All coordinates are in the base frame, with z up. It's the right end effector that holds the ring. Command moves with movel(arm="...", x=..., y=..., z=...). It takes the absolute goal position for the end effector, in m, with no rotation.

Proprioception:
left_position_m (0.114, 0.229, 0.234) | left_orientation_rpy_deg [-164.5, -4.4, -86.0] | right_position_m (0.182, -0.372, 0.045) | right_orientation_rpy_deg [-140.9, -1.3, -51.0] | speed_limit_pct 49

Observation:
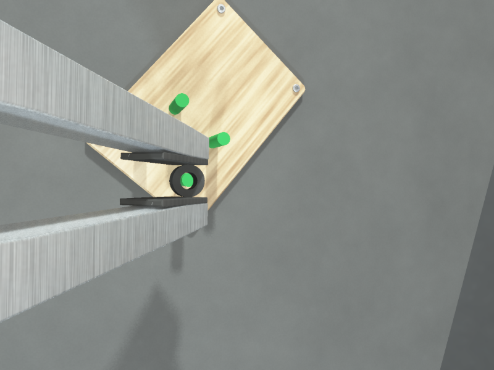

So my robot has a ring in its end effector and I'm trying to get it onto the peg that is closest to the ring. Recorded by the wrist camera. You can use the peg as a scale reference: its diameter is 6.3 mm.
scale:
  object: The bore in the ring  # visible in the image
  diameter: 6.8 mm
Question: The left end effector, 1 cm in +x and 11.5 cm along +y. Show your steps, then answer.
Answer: Now at (0.114, 0.229, 0.234)
Move by (0.010, 0.115, 0.000)
x: 0.114 + 0.010 = 0.124
y: 0.229 + 0.115 = 0.344
z: 0.234 + 0.000 = 0.234
So: movel(arm="left", x=0.124, y=0.344, z=0.234)
